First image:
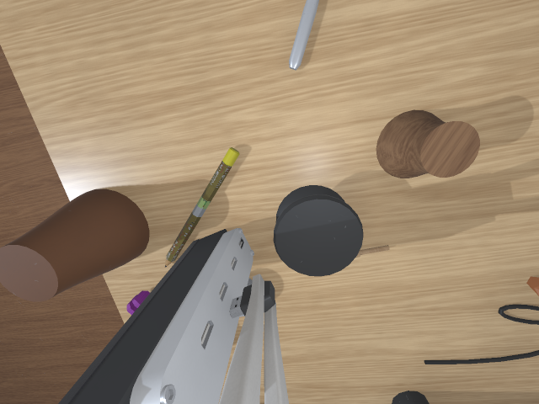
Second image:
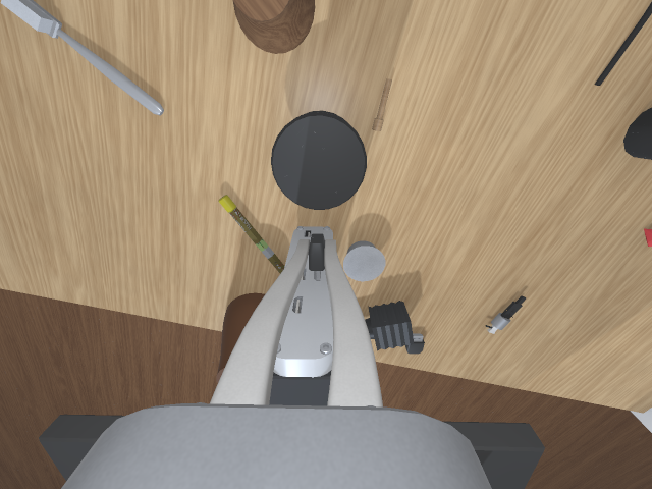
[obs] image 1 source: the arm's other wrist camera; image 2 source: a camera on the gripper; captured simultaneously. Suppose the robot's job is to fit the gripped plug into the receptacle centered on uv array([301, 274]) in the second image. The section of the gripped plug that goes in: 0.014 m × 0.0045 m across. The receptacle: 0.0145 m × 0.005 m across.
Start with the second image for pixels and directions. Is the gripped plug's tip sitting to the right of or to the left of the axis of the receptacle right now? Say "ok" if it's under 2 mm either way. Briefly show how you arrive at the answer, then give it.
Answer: Tip at (317, 275), receptacle at (301, 274)
Gap along the axis ≈ 1.7 mm
Pushed straight in, it lands at (317, 277)
Its miss has a component of 15.5 px to the right
Scale that way ≈ 1.46 px/mm
Offset = 15.5 / 1.46 = 10.6 mm
Answer: right
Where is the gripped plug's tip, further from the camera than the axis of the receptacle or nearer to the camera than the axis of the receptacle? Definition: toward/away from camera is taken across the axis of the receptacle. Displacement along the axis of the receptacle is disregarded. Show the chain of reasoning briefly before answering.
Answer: The second image: tip at (317, 275), receptacle at (301, 274)
The first image: tip at (232, 307), receptacle at (223, 290)
Let g be the gap along the axis, d the offset away from the second image's camera, and s the offset to the right in the second image
s ≈ 10.6 mm
In the second image it looks -1.5 mm out along the axis: 0.82 g + 0.57 d - 0.02 s = -1.5
In the first image it looks 11.4 mm across the axis (down is positive): -0.59 d + 0.81 s = 11.4
Solving: g = 1.7 mm, d = -4.8 mm
Answer: nearer
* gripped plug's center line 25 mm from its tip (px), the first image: (268, 293)
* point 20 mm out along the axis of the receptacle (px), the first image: (251, 280)
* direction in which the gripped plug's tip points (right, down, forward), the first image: [-0.91, 0.40, 0.13]
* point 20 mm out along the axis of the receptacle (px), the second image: (300, 249)
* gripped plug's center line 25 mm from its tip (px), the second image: (317, 242)
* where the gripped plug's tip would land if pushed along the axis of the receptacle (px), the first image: (230, 308)
